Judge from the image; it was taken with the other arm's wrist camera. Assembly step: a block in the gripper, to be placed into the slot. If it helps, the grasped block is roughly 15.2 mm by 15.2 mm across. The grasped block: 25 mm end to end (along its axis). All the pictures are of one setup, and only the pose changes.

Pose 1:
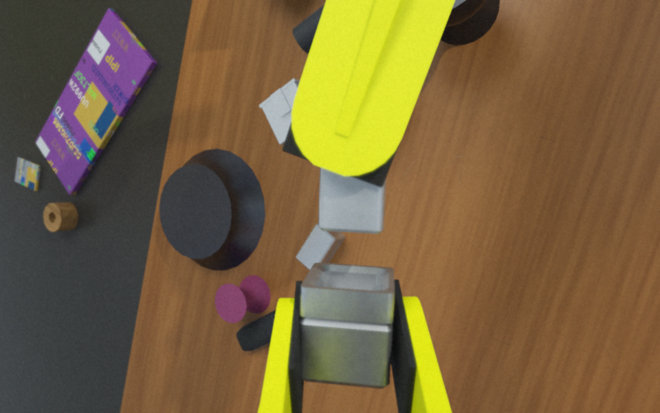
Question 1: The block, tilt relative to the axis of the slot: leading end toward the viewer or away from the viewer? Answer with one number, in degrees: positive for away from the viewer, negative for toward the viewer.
0.0
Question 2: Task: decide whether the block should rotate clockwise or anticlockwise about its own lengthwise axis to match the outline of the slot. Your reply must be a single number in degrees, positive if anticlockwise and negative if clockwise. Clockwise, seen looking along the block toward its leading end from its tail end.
0.0
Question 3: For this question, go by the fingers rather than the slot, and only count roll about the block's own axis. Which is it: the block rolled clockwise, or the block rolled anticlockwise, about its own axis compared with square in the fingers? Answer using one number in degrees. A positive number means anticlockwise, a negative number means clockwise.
0.0
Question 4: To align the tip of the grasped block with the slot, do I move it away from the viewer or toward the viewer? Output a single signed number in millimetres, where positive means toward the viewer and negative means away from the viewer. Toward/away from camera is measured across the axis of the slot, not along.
0
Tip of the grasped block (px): (352, 226)
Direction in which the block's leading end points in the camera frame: [-0.03, 0.99, 0.15]

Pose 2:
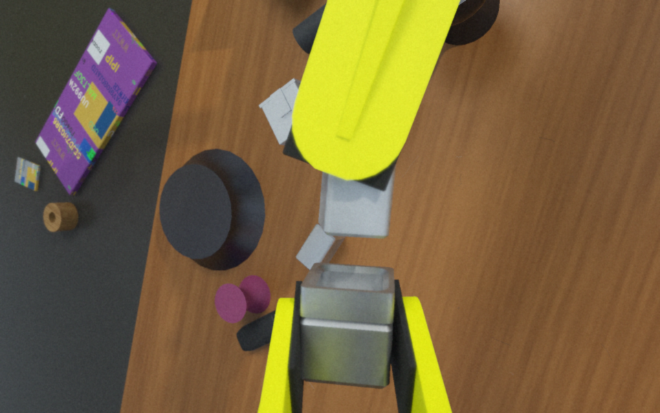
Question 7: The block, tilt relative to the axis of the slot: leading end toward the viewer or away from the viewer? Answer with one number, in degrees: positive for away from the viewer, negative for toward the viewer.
-1.6
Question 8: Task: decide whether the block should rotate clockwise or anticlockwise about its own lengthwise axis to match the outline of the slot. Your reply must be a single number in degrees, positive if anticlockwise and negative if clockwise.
-14.0
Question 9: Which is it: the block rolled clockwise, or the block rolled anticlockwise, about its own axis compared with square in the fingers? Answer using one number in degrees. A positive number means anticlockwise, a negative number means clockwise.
13.9
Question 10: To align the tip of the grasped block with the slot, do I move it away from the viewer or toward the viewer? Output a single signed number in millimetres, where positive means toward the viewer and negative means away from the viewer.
-2
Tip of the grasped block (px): (351, 231)
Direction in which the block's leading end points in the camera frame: [-0.08, 0.99, 0.12]

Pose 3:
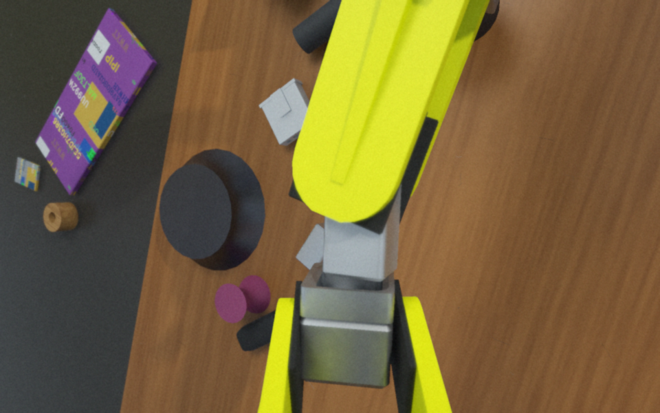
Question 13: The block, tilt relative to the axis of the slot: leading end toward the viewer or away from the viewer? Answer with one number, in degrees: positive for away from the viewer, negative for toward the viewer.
-4.3
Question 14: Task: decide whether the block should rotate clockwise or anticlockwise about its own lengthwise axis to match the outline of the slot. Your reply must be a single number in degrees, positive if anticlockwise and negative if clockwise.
14.0
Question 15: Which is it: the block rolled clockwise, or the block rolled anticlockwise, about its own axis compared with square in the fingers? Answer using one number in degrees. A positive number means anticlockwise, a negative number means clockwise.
0.0
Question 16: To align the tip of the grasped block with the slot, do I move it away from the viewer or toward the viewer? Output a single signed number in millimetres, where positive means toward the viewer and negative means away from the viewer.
-2
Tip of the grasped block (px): (360, 272)
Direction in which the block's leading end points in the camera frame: [-0.04, 1.00, 0.07]

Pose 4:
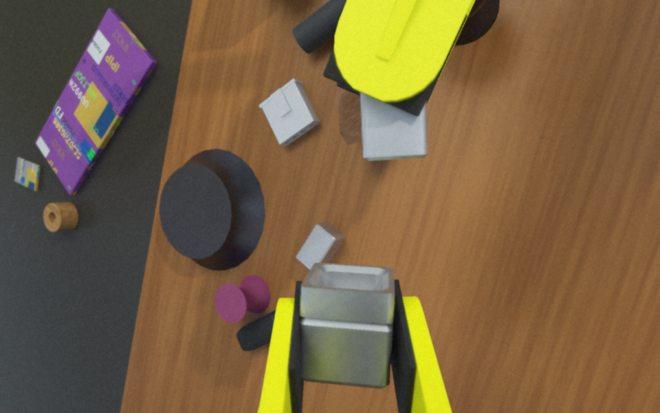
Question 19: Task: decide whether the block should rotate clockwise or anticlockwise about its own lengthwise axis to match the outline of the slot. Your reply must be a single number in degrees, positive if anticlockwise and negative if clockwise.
0.2
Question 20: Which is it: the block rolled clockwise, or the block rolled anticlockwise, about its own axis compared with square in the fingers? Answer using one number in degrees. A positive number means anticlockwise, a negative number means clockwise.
3.8
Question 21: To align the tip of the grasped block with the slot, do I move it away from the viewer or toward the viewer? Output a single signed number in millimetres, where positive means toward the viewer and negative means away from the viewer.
5
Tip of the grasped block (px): (394, 158)
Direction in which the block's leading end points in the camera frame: [0.06, 0.99, 0.14]

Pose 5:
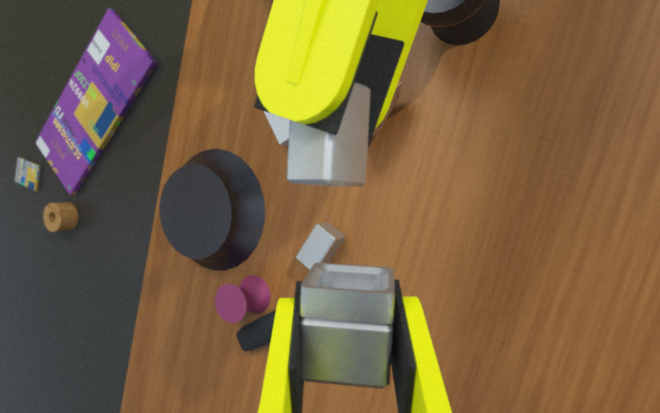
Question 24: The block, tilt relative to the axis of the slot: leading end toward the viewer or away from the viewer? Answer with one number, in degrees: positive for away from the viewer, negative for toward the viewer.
-8.2
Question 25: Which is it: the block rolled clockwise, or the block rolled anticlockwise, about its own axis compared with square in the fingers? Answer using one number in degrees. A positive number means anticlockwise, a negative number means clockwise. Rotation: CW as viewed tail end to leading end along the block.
-16.5
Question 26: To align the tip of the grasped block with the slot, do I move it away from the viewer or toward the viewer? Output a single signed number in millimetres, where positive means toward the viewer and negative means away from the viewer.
5
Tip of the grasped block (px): (326, 184)
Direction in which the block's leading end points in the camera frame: [-0.05, 1.00, 0.01]
